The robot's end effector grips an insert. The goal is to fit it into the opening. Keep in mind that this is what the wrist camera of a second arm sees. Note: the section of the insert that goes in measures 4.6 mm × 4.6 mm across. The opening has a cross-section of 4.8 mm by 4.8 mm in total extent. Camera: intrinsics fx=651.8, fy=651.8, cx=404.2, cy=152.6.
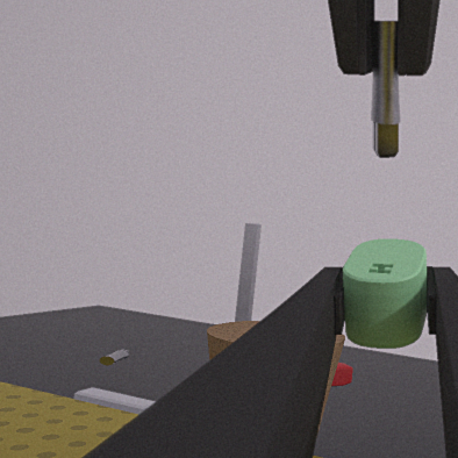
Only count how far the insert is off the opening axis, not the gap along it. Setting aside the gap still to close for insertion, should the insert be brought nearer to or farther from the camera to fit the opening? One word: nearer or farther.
nearer
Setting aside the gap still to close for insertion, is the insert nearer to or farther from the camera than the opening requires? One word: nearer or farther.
farther
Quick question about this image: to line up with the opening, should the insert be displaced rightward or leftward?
It should be displaced leftward.
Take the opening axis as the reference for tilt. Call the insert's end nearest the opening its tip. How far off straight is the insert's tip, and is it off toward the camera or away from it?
3°, toward the camera
